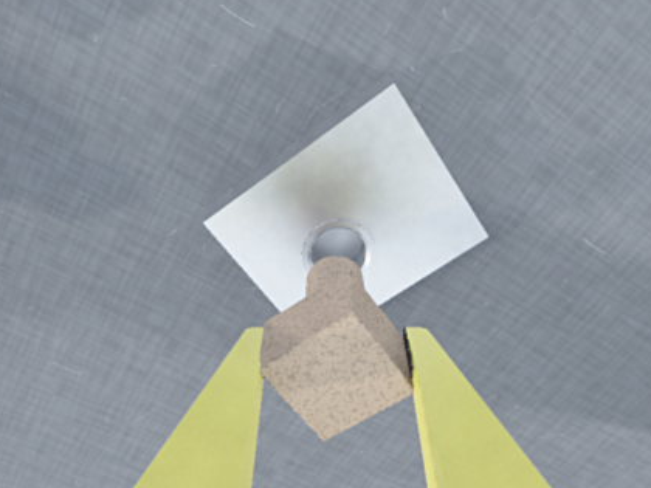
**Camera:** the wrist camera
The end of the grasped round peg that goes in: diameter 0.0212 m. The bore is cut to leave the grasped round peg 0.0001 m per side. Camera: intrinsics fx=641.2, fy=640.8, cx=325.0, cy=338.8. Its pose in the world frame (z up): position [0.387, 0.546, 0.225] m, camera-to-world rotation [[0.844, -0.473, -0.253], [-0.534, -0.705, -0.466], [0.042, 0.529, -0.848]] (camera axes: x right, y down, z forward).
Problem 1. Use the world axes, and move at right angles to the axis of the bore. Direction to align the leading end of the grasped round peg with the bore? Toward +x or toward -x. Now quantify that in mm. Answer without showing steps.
+x, 4 mm
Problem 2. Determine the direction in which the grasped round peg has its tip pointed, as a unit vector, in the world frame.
[0.04, -0.01, -1.00]
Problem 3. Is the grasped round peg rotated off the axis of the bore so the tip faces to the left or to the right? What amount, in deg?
Right, 2°
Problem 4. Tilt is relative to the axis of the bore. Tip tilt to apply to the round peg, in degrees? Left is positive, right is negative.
+2°
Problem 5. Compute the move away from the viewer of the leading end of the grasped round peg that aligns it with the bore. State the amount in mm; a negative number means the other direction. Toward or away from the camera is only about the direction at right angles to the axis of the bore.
-4
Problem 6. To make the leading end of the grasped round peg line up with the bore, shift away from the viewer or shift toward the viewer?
Toward
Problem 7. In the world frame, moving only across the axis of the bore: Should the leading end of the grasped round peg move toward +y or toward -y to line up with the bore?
+y
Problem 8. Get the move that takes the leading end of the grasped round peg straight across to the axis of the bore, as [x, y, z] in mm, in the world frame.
[4.3, 2.5, 0.0]
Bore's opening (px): (339, 255)
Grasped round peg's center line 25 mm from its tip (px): (335, 317)
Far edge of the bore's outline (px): (342, 280)
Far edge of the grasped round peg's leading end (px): (338, 307)
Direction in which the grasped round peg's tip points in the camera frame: [0.00, -0.54, 0.84]
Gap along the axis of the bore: 13 mm
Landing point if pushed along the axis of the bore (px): (333, 266)
